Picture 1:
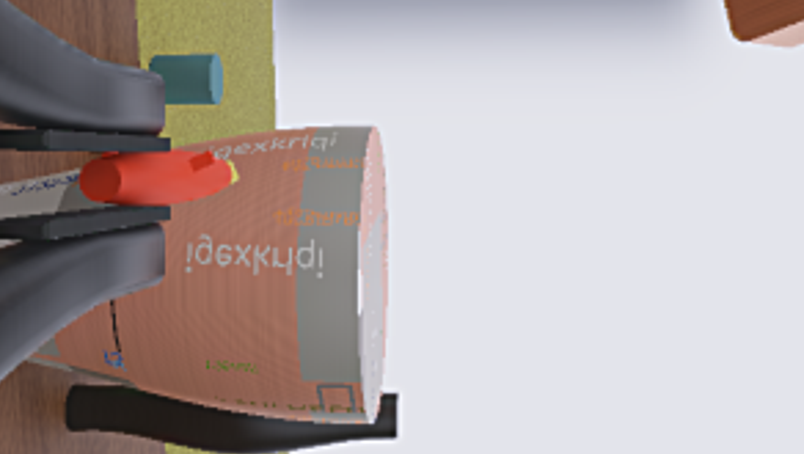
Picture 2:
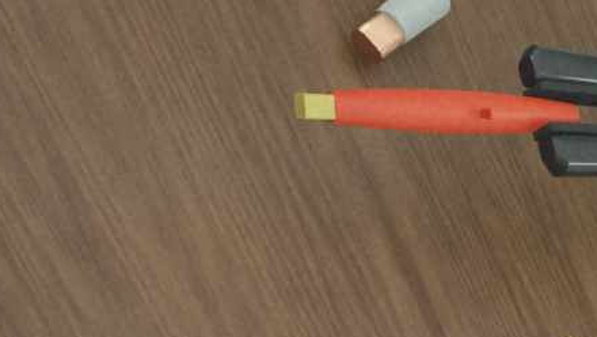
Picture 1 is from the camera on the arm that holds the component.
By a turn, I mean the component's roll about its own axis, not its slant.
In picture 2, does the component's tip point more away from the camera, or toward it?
Toward
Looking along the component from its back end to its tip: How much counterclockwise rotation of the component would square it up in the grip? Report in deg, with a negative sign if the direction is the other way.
-24
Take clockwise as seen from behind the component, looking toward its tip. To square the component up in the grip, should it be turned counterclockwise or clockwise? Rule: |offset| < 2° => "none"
Clockwise
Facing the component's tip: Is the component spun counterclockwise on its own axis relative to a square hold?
No
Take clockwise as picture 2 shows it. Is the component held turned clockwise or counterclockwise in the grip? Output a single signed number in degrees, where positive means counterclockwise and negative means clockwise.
-24
